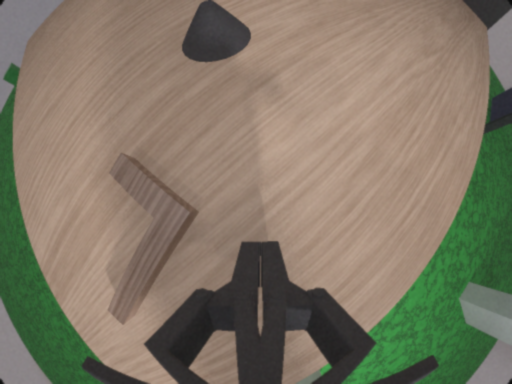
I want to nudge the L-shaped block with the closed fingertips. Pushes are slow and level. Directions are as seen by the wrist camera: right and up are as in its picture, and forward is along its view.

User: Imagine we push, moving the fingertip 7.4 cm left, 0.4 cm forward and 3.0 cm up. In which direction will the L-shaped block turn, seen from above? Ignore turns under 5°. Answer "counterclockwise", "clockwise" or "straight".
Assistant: counterclockwise

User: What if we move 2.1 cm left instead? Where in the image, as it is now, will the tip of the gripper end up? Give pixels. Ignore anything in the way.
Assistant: (222, 254)

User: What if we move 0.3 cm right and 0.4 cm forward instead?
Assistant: (265, 252)
